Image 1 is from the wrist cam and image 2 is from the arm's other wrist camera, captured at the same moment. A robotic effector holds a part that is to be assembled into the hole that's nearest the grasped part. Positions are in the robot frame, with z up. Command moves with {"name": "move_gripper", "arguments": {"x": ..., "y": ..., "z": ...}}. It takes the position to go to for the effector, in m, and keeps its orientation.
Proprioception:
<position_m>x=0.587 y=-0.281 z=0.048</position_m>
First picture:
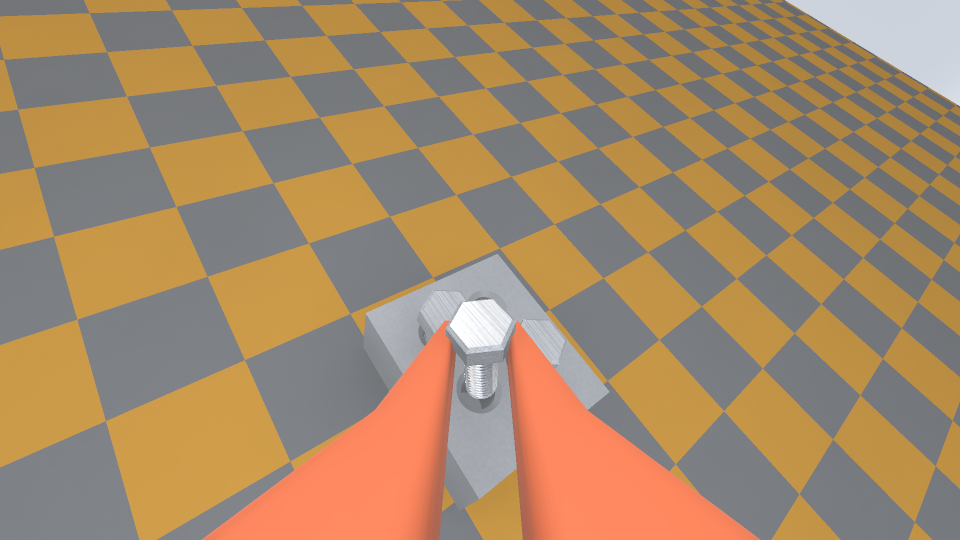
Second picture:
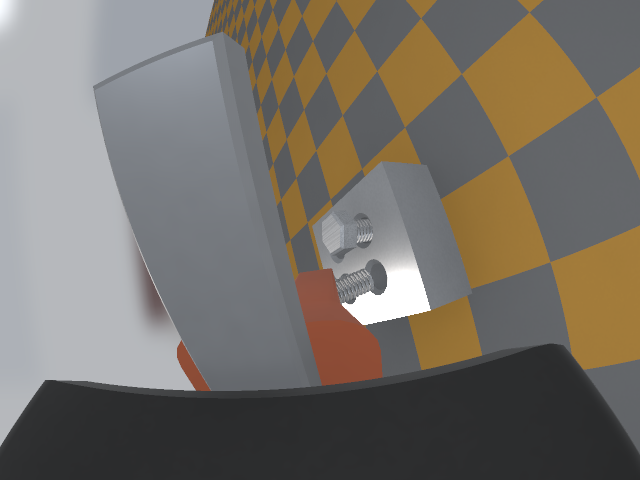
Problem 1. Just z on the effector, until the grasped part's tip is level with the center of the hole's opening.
{"name": "move_gripper", "arguments": {"x": 0.587, "y": -0.281, "z": 0.045}}
